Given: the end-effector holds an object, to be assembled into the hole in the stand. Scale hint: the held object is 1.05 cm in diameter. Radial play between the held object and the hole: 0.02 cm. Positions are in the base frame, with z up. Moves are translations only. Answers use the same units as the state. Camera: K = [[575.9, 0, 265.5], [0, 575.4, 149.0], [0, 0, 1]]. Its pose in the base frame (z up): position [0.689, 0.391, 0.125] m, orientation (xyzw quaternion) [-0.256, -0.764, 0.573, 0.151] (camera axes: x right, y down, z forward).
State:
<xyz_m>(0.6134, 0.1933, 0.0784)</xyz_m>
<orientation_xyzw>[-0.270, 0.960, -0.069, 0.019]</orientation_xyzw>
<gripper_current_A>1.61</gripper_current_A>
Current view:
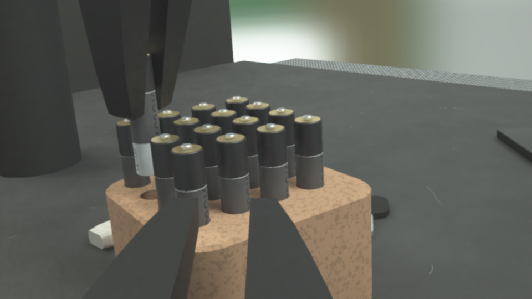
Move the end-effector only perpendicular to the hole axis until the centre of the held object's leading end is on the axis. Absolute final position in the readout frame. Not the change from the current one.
(0.6133, 0.1934, 0.0784)

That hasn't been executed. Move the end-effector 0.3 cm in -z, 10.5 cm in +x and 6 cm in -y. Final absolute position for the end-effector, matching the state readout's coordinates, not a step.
(0.7184, 0.1333, 0.0754)
